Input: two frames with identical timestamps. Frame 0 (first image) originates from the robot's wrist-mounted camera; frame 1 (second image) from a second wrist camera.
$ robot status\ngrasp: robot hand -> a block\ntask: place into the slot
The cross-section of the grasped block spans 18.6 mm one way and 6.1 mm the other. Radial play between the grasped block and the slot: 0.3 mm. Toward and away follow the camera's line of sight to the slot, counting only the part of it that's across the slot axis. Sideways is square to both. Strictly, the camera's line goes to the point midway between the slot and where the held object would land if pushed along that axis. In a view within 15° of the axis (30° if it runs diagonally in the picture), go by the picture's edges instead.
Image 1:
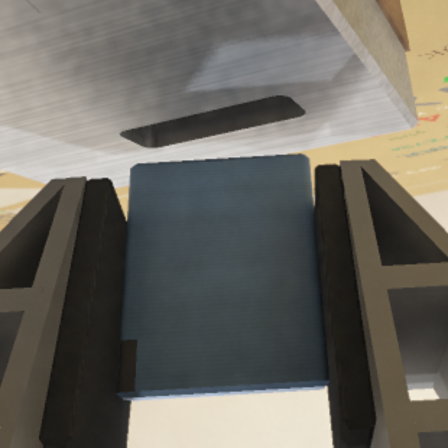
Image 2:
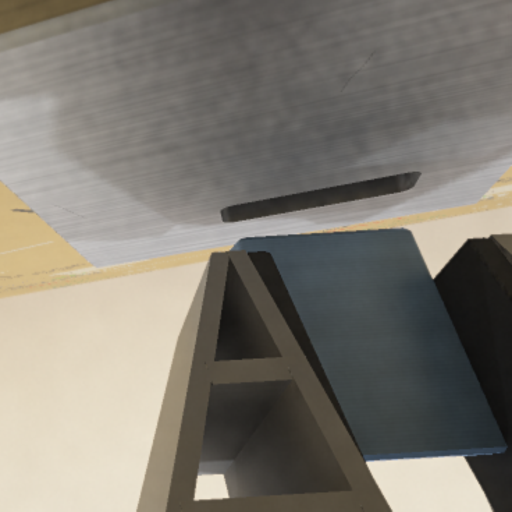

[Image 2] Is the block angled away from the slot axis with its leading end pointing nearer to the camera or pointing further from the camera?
Further

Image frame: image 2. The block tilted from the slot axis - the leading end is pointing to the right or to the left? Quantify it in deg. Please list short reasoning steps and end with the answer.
Leading end at (313, 240)
20 mm back along its center line: (387, 446)
If it were straight, that would be at (384, 446)
The difference has a component of 2.6 px to the right
At about 12.05 px/mm, that's 2.6 / 12.05 = 0.2 mm
Its back end leans asin(0.2 / 20) = 1° that way, so its leading end points to the left
=> Left, 1°

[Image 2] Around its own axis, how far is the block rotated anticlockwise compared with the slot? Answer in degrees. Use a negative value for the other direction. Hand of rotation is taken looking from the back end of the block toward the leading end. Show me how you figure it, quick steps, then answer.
Across its leading end, its midline runs from (233, 245) to (394, 235)
Matched to the slot, that would run from (229, 255) to (405, 225)
So it's rolled about 21° clockwise
=> -21

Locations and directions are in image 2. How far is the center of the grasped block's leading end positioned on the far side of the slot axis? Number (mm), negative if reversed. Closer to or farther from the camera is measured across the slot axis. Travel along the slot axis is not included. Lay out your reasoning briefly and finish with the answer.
Image 2: leading end at (313, 240), slot at (315, 199)
Image 1: leading end at (221, 167), slot at (211, 123)
Let g be the gap along the axis, d the offset away from image 2's camera, and s the offset to the right in image 2
s ≈ -1.5 mm
In image 2 it looks 4.3 mm out along the axis: 0.96 g + 0.27 d = 4.3
In image 1 it looks 0.9 mm across the axis (right is positive): 0.56 d + 0.83 s = 0.9
Solving: g = 3.4 mm, d = 3.8 mm
=> 3.8
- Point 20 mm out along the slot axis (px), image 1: (218, 337)
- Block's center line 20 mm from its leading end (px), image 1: (225, 380)
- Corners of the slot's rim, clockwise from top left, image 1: (114, 133), (285, 93), (309, 114), (149, 149)
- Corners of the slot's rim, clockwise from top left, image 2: (219, 207), (424, 169), (411, 190), (223, 224)
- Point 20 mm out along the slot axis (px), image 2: (388, 404)
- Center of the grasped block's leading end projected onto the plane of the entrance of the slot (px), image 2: (303, 211)
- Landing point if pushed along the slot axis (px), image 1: (220, 136)
